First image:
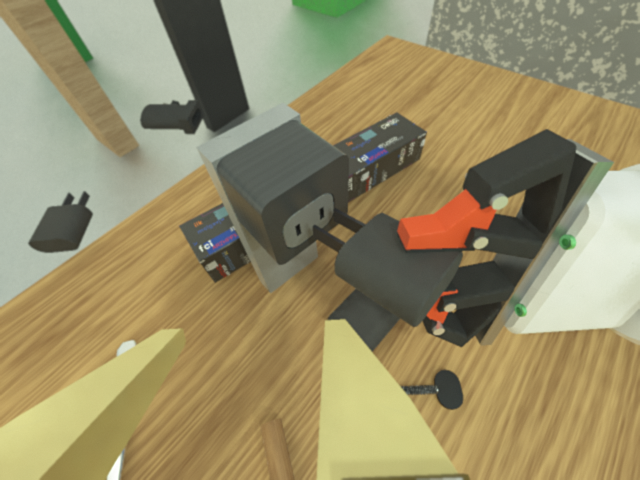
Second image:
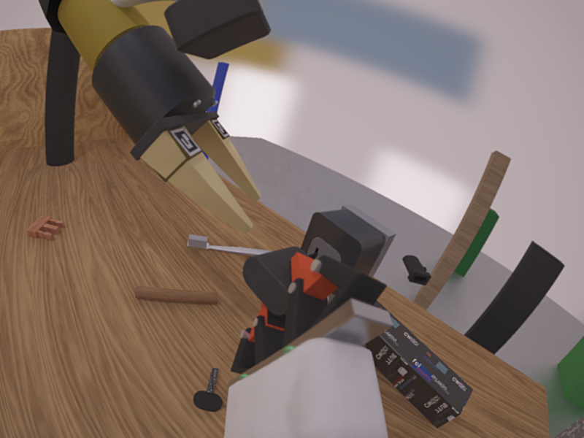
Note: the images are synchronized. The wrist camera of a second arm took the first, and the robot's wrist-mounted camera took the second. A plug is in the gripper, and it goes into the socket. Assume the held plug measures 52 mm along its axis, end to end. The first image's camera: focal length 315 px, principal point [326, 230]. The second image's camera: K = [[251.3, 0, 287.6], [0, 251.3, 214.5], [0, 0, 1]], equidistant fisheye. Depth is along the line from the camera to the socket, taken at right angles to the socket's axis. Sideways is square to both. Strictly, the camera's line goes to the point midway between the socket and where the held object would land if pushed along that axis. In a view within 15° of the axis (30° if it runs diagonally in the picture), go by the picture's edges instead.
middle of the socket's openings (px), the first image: [310, 221]
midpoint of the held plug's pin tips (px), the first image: [323, 222]
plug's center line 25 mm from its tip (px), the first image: [373, 250]
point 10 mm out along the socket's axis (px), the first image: [326, 236]
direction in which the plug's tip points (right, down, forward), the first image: [-0.75, -0.44, 0.50]
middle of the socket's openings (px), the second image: [322, 258]
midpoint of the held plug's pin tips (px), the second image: [322, 263]
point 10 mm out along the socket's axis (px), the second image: [311, 261]
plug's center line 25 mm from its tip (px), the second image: [298, 272]
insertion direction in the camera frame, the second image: [0.74, -0.09, 0.66]
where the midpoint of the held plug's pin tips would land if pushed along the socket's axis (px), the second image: [326, 261]
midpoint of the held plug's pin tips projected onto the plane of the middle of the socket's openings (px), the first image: [317, 216]

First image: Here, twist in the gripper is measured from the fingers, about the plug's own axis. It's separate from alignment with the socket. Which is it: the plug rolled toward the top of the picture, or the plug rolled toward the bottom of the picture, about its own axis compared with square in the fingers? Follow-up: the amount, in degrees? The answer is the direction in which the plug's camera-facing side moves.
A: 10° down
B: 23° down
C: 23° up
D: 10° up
A

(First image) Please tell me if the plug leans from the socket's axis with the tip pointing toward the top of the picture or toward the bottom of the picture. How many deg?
10° down

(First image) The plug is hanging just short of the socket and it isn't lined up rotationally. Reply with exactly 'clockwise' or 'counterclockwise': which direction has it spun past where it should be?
clockwise

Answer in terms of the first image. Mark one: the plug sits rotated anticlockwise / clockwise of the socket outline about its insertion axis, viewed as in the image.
clockwise
